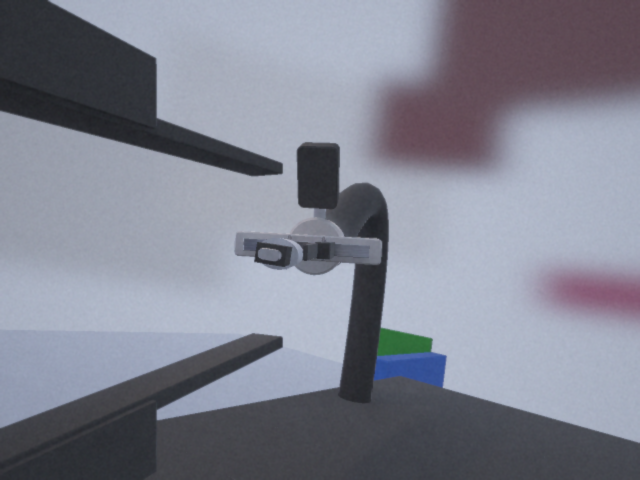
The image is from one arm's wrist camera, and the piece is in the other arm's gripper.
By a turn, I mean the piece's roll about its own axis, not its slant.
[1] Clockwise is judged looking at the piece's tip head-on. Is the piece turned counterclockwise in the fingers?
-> No
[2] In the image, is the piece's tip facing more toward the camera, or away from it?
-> Toward
